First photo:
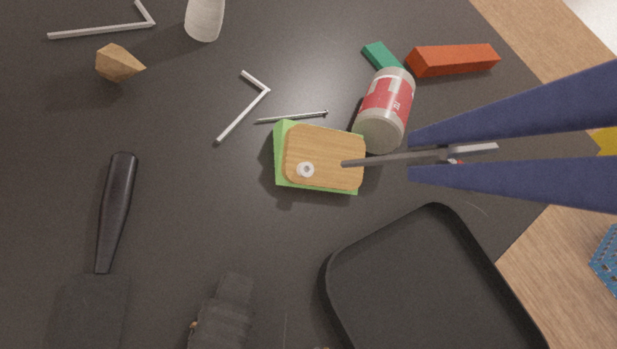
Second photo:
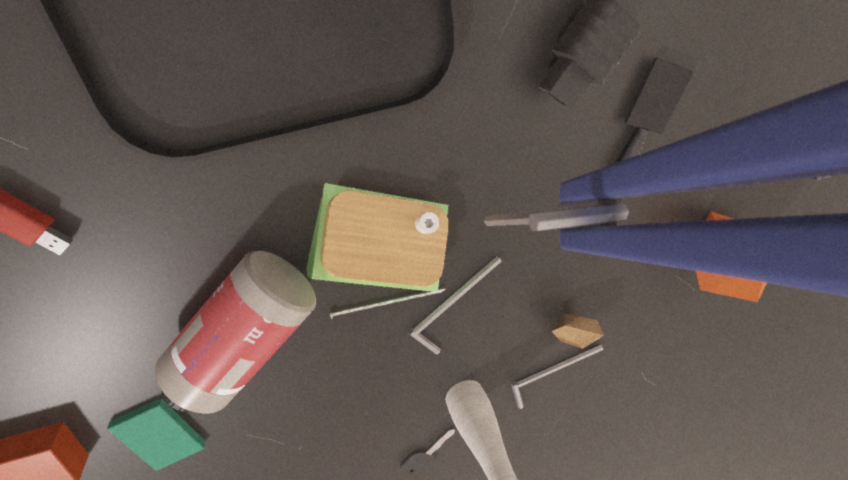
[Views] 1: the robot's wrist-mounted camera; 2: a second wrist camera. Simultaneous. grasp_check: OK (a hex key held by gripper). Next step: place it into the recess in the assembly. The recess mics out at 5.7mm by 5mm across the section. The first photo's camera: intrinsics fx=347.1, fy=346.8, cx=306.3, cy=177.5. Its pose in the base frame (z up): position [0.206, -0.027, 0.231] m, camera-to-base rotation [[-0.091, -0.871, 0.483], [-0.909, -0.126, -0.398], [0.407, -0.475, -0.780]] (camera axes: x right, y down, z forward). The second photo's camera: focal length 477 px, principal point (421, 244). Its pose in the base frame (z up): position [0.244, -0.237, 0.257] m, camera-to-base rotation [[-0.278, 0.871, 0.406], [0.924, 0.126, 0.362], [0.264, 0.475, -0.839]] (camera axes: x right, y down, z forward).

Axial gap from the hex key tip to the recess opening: 63 mm
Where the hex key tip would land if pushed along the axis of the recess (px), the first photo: (303, 168)

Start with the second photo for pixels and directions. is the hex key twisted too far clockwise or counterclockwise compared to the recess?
counterclockwise

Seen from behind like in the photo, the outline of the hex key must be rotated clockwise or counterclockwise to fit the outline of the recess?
clockwise

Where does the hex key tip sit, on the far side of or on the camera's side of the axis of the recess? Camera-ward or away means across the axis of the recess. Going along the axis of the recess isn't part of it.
Far side

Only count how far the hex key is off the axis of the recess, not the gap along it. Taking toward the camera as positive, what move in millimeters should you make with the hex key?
3 mm
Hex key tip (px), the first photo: (343, 164)
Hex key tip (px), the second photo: (488, 220)
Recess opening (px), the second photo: (429, 222)
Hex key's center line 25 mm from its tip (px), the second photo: (517, 218)

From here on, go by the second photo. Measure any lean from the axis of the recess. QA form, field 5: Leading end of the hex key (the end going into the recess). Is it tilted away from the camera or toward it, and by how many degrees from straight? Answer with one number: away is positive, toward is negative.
2.0°
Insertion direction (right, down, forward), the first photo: [-0.40, 0.01, 0.92]

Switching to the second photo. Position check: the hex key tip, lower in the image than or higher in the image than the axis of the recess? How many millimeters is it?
1 mm lower

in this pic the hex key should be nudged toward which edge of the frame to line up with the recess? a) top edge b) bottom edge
a
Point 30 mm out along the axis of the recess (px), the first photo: (324, 167)
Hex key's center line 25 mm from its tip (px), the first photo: (367, 161)
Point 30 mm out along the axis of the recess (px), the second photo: (451, 220)
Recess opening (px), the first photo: (307, 169)
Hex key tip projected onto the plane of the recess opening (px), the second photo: (434, 224)
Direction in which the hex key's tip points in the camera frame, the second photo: [-0.33, -0.02, 0.94]
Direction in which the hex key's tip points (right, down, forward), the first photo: [-0.43, 0.02, 0.90]
